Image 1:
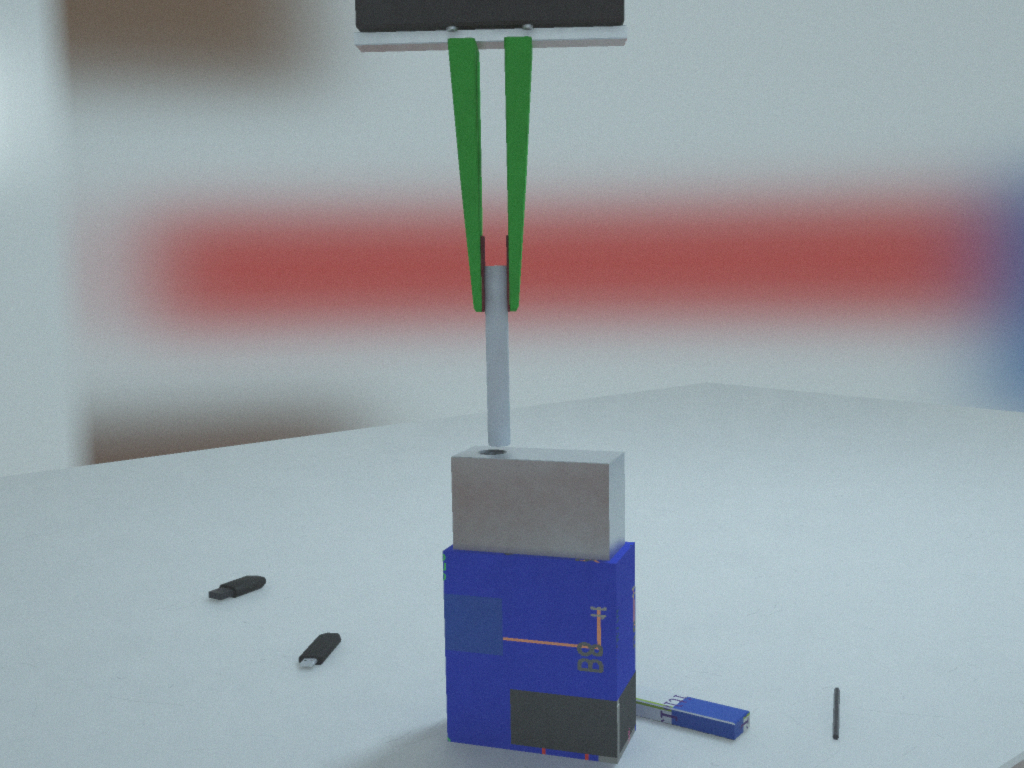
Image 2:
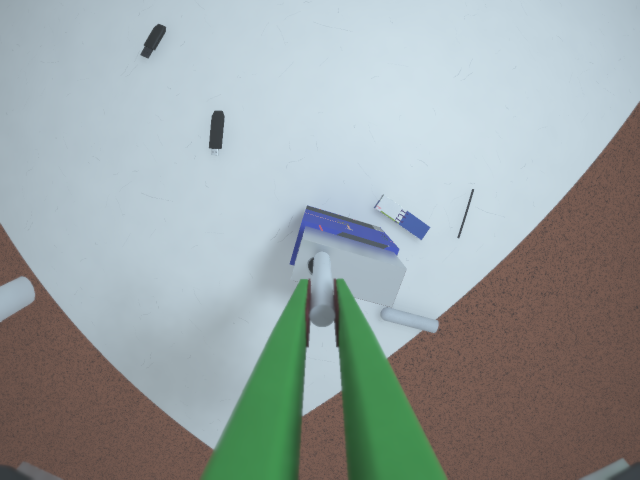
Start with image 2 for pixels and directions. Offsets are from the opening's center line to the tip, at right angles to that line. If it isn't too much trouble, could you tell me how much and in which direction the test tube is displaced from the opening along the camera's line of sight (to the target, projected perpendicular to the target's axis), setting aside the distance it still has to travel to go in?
6 mm toward the camera
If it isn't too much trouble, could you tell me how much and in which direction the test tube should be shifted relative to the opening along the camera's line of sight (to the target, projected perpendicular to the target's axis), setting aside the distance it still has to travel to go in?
6 mm away from the camera
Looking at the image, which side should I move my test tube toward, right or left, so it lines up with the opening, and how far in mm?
Left, 3 mm
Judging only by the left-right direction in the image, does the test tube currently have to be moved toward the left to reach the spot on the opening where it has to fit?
Yes
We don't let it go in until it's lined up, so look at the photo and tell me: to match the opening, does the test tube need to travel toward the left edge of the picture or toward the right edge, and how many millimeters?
Toward the left edge, 3 mm
